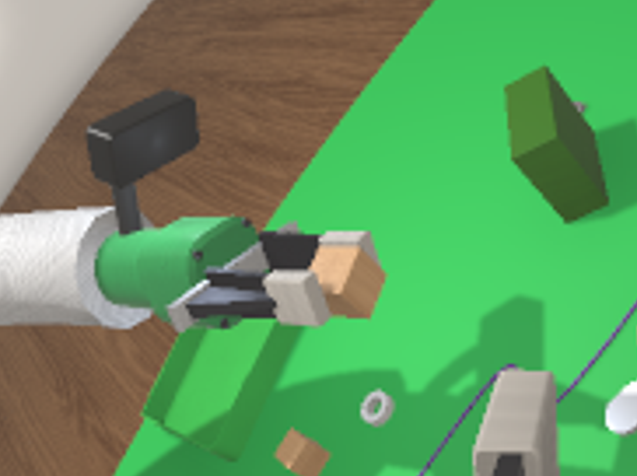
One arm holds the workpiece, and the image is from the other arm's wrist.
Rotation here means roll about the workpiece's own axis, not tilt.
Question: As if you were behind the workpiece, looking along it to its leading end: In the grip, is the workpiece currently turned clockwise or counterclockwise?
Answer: clockwise
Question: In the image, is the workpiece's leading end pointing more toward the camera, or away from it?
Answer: toward
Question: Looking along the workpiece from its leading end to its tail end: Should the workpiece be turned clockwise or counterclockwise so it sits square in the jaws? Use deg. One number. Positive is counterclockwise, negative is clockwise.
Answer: -30.9
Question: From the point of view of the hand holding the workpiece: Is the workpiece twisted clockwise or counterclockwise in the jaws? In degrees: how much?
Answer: 30.9° clockwise
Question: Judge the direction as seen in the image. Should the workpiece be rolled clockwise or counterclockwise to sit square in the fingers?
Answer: clockwise
